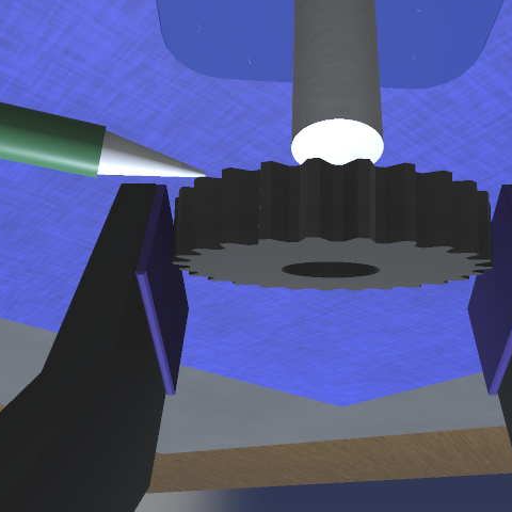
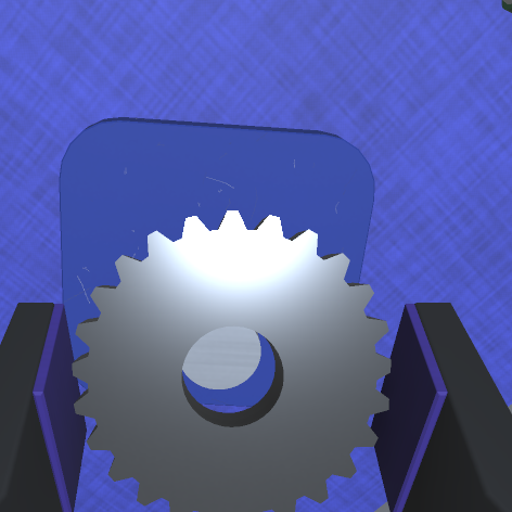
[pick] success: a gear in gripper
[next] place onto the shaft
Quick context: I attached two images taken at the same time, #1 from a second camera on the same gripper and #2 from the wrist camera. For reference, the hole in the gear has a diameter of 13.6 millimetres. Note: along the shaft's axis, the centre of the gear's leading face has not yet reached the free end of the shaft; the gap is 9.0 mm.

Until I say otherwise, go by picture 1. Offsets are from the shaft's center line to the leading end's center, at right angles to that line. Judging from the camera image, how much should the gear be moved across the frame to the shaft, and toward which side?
1.0 mm toward the right
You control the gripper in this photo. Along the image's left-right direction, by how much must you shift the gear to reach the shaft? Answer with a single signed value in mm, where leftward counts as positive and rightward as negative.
-1.0 mm
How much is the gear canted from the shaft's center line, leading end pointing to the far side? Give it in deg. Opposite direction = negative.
-17
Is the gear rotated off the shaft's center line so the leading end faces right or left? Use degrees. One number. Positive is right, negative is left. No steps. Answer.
1
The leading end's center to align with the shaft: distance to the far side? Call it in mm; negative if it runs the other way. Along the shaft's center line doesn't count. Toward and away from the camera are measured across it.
-1.7
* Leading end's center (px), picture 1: (330, 208)
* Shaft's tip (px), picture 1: (337, 148)
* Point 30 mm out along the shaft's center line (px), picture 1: (341, 347)
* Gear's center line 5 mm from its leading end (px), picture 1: (330, 243)
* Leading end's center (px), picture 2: (228, 367)
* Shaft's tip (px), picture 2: (219, 352)
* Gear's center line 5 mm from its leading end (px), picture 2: (230, 372)
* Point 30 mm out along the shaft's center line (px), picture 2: (229, 458)
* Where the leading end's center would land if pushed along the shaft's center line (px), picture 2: (225, 342)
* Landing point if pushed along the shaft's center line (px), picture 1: (330, 156)
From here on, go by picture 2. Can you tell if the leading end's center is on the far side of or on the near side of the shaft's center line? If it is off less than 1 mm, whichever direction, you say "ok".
Near side
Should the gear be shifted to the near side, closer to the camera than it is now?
No
